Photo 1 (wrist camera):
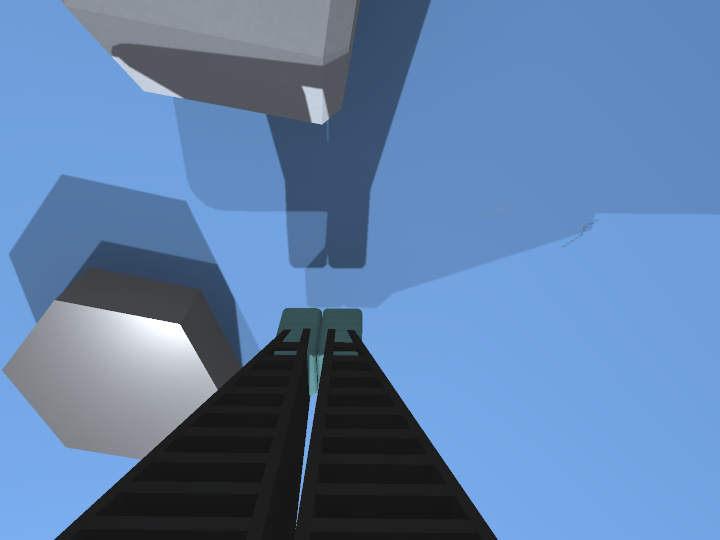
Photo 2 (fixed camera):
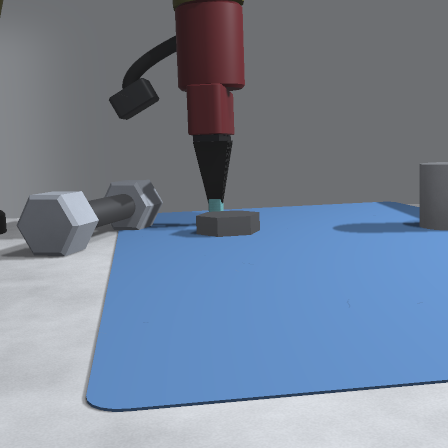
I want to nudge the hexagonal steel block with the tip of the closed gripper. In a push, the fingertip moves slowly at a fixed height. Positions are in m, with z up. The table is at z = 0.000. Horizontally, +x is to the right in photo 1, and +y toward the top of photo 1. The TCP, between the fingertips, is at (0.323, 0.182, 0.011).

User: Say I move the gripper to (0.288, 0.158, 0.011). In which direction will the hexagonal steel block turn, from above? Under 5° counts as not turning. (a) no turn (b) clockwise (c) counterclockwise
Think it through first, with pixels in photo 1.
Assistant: The push goes from (323, 328) to (201, 398).
In photo 1, it goes mostly left.
The center of mass is at (131, 370). Projected to the push's height, it's at (126, 377).
The push's line passes below the center of mass.
Pushing left, below the center of mass, turns it clockwise.
Answer: b
